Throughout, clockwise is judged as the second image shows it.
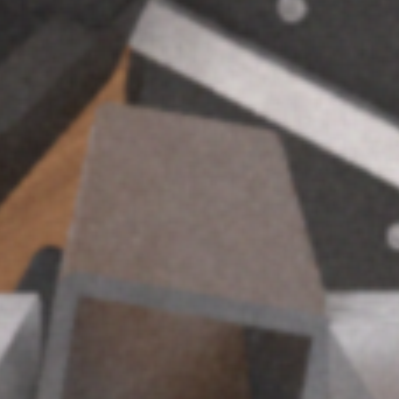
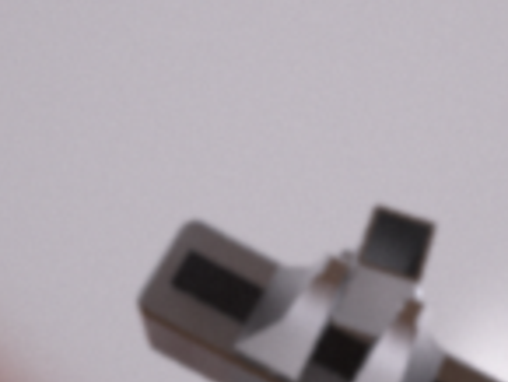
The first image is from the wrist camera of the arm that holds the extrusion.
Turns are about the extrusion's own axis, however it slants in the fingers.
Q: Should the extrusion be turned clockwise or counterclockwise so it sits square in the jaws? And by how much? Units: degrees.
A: Clockwise, 10.1°
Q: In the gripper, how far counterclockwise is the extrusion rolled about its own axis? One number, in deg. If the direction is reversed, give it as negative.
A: +10.1
